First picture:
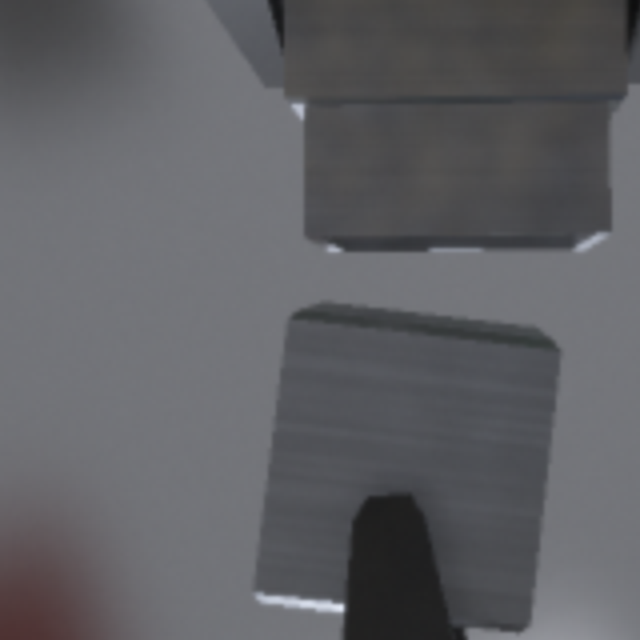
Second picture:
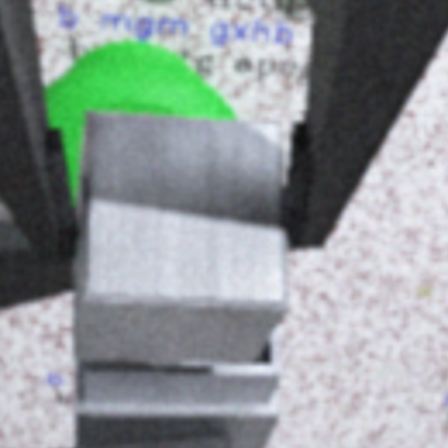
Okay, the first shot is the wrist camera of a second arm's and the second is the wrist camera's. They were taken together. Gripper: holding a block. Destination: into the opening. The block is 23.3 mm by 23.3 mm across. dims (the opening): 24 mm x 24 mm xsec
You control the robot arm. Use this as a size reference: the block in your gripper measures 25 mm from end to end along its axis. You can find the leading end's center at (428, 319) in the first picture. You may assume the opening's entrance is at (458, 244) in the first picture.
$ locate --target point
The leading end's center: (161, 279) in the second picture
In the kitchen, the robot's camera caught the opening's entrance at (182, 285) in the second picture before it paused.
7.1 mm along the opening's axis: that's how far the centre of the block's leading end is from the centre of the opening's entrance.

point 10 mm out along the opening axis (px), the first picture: (459, 349)
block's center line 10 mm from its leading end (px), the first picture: (415, 427)
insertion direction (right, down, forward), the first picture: [-0.01, -0.99, 0.11]
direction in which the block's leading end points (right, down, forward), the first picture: [0.12, -0.99, 0.07]
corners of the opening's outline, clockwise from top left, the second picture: (97, 208), (264, 212), (272, 365), (95, 363)
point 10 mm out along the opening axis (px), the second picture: (189, 250)
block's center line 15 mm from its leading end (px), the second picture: (175, 237)
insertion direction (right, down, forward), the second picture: [-0.09, 0.43, 0.90]
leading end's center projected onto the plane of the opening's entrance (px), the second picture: (158, 302)
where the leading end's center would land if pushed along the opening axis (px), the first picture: (427, 242)

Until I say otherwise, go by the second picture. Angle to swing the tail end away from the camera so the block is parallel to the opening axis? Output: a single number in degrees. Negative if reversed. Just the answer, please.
7

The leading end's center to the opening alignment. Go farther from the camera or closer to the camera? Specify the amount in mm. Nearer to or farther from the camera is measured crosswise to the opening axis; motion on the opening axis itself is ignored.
3.3 mm farther

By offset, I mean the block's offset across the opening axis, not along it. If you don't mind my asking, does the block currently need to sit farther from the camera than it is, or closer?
farther

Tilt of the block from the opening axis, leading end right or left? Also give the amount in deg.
4° left

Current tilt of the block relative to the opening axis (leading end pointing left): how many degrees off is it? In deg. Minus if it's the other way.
4
